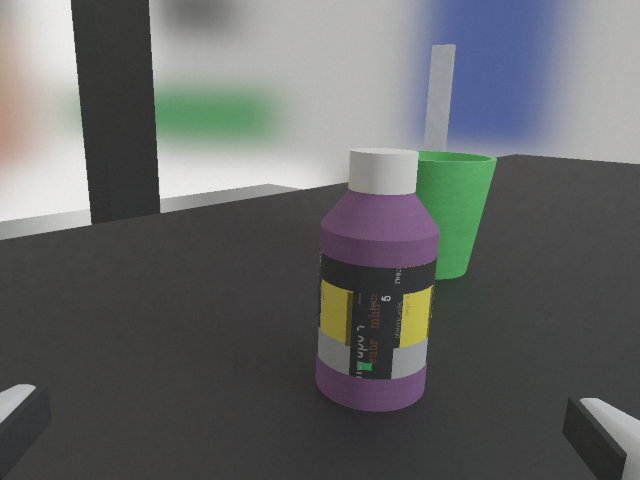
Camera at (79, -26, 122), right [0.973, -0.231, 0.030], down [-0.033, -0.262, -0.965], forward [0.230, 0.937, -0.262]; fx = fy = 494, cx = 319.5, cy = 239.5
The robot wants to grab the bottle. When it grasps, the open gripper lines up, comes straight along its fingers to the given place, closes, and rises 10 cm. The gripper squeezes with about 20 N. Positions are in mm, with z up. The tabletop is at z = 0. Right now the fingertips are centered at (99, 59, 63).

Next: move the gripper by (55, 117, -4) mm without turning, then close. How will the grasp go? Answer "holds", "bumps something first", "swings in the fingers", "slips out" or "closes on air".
holds

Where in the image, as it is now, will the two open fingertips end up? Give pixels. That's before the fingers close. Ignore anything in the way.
(258, 249) and (488, 255)
